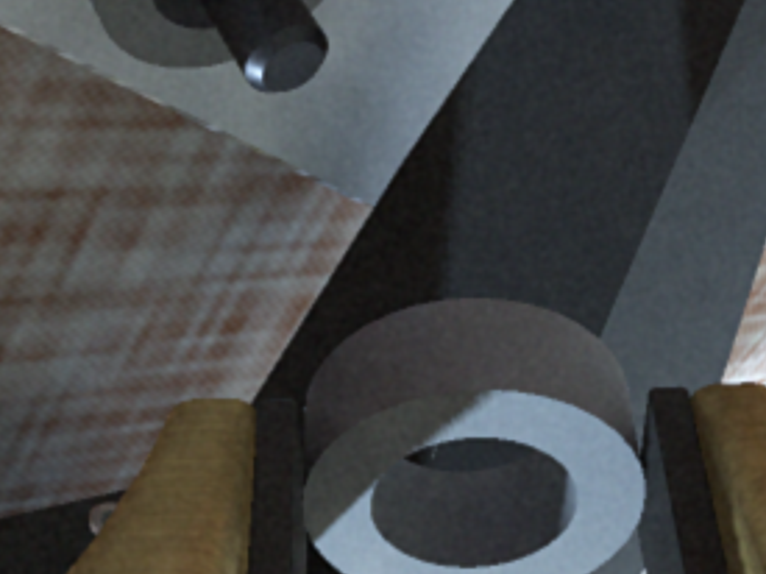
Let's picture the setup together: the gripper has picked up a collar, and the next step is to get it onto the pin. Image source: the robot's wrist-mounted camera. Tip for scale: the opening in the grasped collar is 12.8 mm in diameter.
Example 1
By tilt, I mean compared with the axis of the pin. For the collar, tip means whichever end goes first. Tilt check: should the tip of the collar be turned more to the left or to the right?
left
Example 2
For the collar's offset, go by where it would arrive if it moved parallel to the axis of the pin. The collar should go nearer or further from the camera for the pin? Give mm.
Nearer, 6.4 mm.
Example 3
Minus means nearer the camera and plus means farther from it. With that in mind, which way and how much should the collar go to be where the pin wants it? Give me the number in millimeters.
-6.4 mm
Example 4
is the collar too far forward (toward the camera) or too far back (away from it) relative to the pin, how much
too far back, 6.4 mm
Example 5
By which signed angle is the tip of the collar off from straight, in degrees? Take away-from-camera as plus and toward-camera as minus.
+20°
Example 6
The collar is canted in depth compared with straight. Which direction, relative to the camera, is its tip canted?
Away from the camera
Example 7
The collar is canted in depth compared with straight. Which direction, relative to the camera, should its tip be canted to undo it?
Toward the camera
